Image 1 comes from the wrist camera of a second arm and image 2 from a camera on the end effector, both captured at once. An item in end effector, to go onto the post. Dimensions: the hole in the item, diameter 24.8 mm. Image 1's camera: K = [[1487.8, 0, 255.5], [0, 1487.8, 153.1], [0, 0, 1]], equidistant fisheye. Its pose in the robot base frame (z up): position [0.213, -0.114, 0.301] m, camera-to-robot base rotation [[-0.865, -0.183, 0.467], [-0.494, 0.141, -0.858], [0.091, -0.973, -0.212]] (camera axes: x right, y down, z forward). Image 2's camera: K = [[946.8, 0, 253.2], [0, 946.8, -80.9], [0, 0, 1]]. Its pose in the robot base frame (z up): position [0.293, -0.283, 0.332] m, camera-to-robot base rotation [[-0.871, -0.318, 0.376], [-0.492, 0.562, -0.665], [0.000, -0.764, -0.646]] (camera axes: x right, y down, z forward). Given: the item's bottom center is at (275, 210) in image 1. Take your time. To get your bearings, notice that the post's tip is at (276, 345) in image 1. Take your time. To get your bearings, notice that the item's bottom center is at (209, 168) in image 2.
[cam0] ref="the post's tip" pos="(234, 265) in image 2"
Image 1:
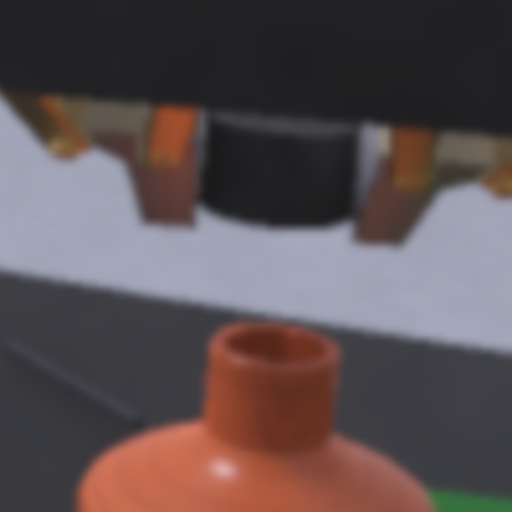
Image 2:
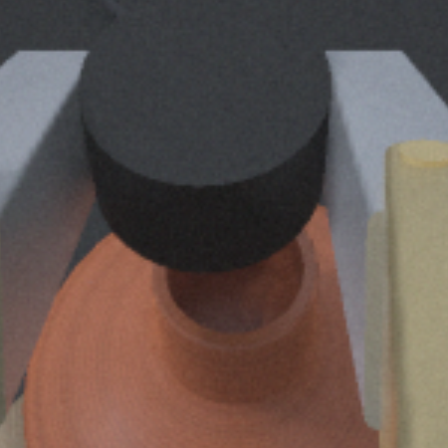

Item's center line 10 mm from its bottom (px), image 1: (280, 155)
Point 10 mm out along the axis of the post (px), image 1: (281, 293)
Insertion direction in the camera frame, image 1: [-0.09, 0.97, 0.21]
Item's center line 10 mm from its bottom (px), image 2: (207, 116)
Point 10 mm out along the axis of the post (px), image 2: (233, 225)
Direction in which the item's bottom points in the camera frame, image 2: [0.00, 0.76, 0.65]
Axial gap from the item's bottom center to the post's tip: 25.9 mm
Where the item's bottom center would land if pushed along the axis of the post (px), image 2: (215, 279)
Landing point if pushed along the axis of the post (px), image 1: (261, 347)
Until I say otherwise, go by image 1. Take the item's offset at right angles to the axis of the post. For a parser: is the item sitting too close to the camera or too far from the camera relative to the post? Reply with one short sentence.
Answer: It is too close to the camera.
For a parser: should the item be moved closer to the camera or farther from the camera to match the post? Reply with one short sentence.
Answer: It should be moved farther from the camera.
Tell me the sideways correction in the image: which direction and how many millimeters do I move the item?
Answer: Right, 2.5 mm
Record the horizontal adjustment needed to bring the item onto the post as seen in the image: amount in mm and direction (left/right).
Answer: 2.5 mm right
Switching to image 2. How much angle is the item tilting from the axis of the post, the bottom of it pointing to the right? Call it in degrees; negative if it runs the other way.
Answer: 0
